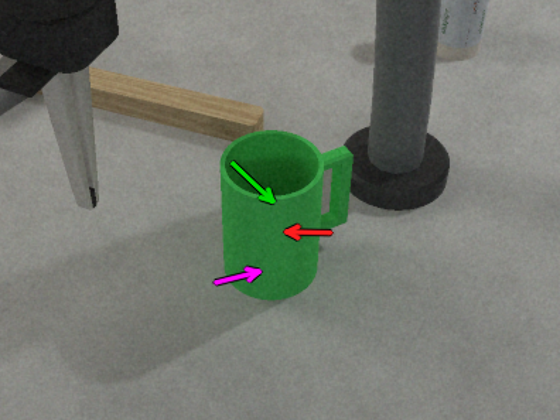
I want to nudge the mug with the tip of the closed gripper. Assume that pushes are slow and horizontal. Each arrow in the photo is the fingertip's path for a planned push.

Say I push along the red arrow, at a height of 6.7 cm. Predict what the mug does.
It slides, and turns clockwise by about 20° (seen from above).
